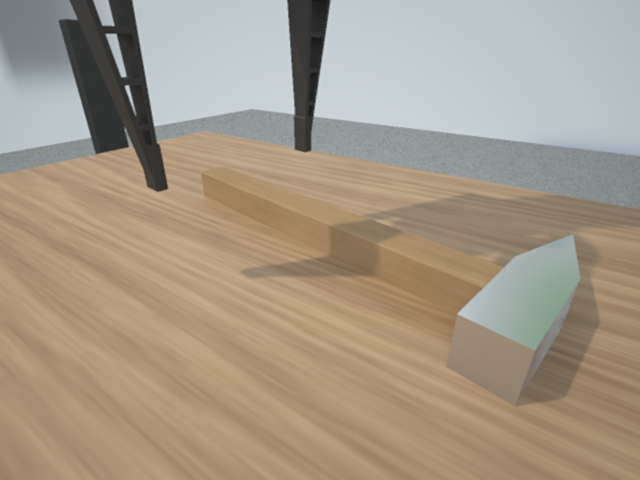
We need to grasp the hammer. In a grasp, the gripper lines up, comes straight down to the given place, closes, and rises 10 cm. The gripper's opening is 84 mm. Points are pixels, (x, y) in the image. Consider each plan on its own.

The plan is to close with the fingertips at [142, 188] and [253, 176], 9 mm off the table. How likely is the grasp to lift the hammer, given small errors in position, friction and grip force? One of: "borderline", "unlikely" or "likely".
unlikely

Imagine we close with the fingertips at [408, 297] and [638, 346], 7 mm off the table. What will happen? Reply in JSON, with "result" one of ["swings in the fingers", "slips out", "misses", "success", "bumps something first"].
{"result": "success"}
